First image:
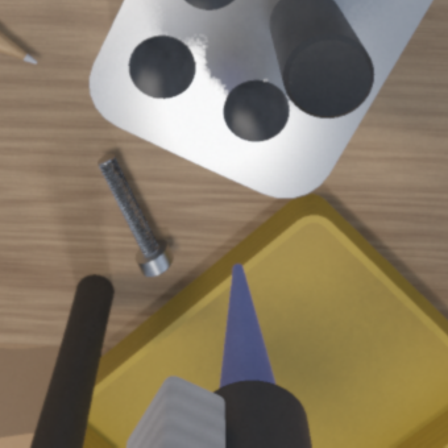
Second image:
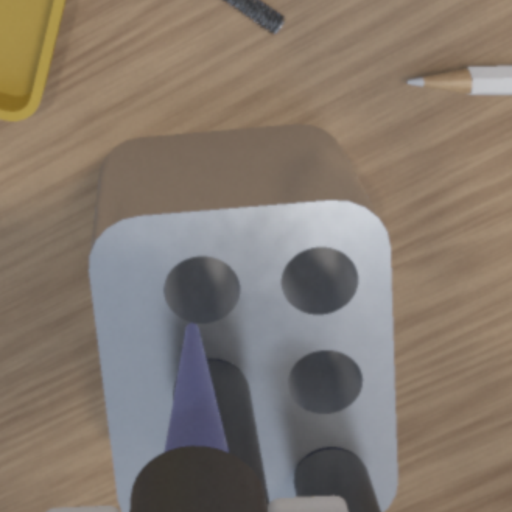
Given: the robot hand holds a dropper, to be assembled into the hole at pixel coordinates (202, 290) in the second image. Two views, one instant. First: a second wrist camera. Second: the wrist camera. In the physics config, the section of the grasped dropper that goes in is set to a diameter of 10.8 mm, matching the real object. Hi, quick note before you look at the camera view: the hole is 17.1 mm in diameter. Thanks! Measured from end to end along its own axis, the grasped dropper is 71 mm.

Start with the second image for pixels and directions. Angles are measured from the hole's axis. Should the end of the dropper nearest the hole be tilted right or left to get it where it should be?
left
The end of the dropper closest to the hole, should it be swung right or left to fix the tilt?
It should be swung left.
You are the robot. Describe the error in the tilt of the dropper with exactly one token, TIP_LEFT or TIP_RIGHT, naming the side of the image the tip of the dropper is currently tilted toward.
TIP_RIGHT
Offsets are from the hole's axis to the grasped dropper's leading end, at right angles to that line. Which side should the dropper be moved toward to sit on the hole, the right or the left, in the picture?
right
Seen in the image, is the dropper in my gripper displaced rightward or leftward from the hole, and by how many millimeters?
Leftward, 3 mm
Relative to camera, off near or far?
Near
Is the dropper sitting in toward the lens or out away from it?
in
